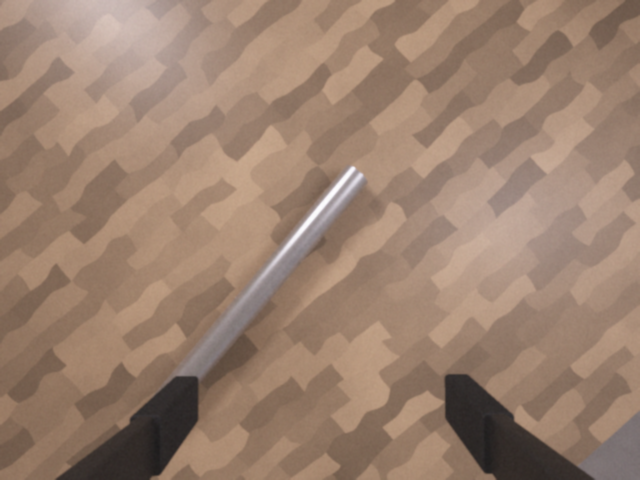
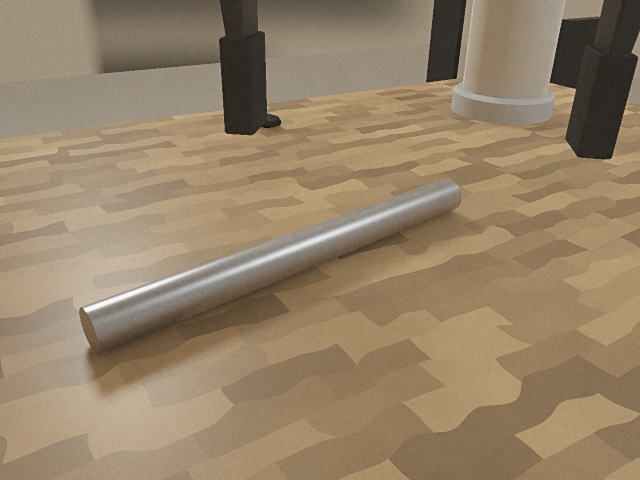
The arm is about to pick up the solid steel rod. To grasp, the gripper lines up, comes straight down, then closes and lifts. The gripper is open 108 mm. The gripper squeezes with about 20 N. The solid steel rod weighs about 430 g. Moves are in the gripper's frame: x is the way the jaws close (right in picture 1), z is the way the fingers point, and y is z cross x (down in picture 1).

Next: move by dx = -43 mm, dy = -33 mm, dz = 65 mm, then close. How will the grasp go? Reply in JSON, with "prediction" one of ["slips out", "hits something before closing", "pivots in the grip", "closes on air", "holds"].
{"prediction": "slips out"}
